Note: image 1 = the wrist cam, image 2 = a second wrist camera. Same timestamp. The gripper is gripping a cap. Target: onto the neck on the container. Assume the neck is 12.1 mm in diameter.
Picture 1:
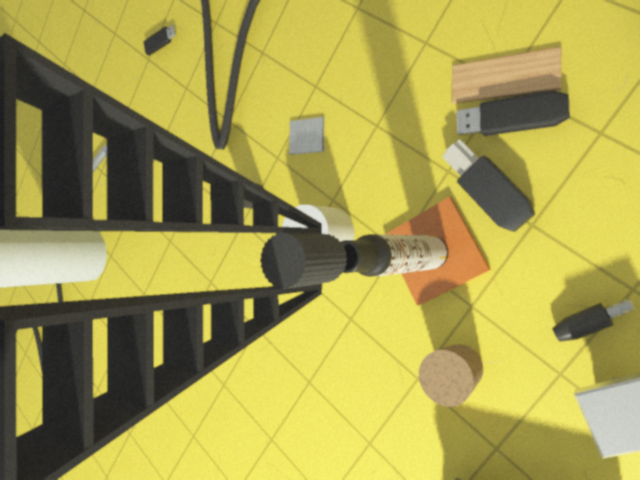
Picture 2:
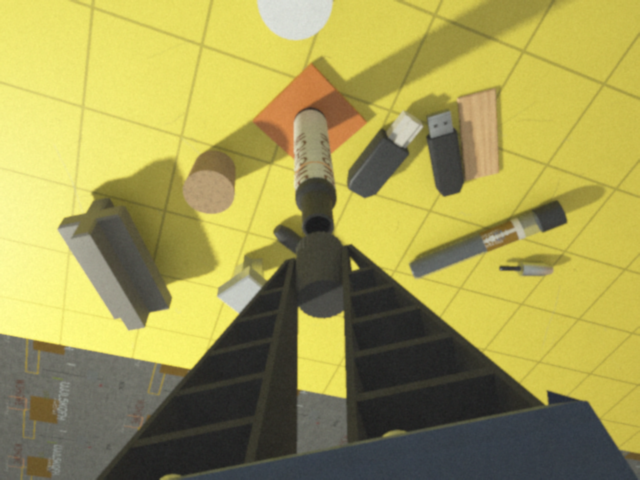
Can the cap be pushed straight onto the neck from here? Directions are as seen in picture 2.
Yes. It's lined up and straight, so guide it straight on.
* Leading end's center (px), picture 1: (325, 258)
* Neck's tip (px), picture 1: (345, 256)
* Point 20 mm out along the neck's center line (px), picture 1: (315, 258)
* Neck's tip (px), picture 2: (318, 227)
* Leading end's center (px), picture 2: (319, 250)
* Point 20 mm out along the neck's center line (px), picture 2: (321, 261)
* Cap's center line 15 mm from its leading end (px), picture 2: (322, 279)
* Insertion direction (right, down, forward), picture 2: [-0.05, -0.60, 0.80]
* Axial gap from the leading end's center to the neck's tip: 14.2 mm
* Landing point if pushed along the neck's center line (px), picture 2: (318, 227)
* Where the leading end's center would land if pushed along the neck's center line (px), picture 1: (345, 257)
